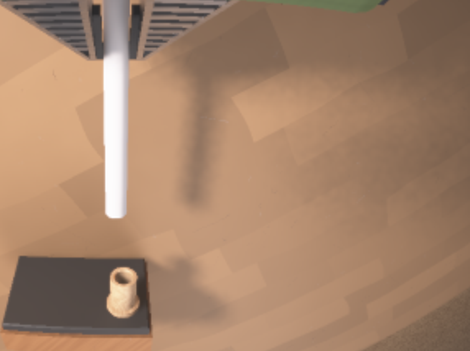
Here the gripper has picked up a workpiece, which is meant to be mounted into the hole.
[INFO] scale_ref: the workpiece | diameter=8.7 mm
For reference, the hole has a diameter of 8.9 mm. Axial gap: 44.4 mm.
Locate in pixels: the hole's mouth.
(123, 276)

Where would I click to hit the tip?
(116, 211)

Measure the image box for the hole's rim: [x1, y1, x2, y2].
[114, 270, 132, 283]

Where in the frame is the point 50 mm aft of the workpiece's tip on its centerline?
(116, 102)

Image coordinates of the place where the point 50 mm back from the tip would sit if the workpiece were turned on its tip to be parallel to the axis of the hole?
(116, 102)

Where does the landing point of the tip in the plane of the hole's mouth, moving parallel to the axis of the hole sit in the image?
(116, 280)

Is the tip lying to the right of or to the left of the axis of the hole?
left

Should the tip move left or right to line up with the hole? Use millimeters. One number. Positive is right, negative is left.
3.6

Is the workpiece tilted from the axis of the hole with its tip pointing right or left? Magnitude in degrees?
0°

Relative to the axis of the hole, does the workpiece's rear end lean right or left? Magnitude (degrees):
0°
